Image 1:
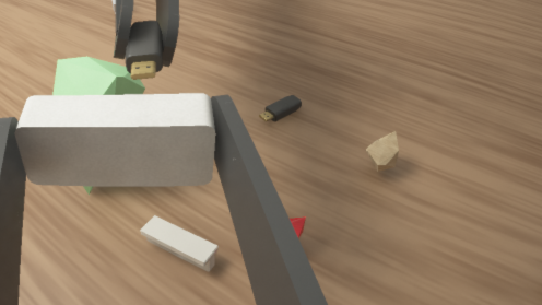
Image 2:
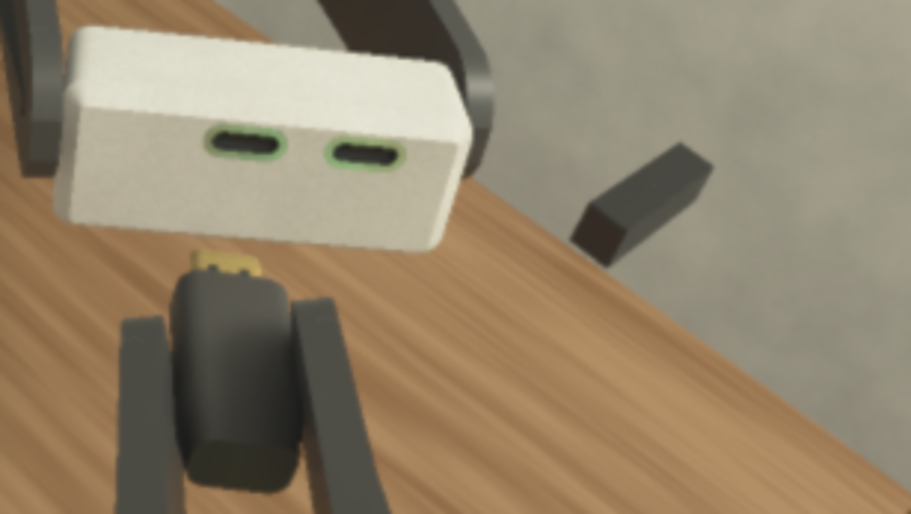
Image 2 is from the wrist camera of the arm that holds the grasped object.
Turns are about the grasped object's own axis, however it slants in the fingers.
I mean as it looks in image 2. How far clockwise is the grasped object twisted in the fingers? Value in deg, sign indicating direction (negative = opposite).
18
